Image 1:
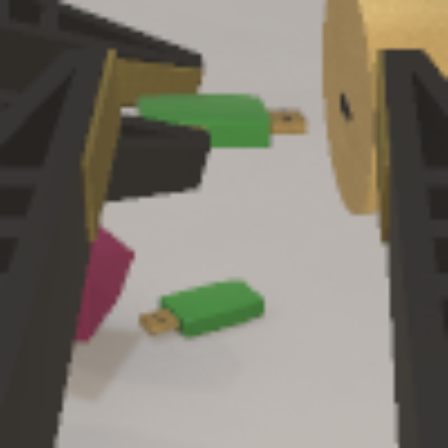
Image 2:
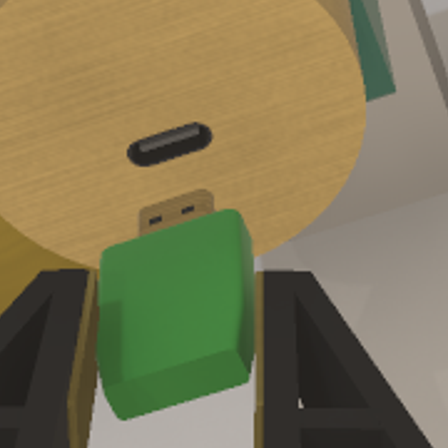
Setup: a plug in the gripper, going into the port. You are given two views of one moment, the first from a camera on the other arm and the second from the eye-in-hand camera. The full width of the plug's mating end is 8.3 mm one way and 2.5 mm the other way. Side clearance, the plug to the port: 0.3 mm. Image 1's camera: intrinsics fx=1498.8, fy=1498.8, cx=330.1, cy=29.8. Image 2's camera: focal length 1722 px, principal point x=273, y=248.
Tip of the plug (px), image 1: x=303, y=121
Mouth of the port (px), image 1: x=345, y=107
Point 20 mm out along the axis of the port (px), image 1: x=232, y=114
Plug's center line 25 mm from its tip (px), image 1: x=162, y=120
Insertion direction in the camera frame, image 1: [0.98, -0.05, 0.19]
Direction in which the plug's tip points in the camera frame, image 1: [0.97, 0.02, 0.22]
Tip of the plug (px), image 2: x=176, y=205
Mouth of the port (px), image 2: x=169, y=144
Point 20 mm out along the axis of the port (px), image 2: x=173, y=267
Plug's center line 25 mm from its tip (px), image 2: x=176, y=358
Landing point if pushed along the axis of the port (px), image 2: x=174, y=162
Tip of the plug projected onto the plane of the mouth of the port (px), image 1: x=344, y=119
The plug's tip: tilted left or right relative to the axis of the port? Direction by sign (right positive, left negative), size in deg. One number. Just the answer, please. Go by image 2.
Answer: 1
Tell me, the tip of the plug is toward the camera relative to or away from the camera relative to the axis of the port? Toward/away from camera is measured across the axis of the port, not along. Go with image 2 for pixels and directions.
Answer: Away
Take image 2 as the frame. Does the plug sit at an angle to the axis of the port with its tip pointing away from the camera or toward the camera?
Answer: Away
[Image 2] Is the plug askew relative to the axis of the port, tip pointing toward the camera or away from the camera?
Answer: Away
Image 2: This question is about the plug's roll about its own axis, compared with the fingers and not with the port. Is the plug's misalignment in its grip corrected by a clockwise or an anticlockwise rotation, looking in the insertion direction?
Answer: Clockwise
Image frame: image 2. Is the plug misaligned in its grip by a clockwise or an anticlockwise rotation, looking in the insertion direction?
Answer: Anticlockwise
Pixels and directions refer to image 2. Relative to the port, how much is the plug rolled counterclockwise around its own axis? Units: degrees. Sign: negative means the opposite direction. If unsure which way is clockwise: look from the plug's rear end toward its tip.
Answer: 0
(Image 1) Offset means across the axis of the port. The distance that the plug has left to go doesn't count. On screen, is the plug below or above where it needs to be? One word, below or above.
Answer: below
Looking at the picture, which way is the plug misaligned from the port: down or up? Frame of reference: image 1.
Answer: Down
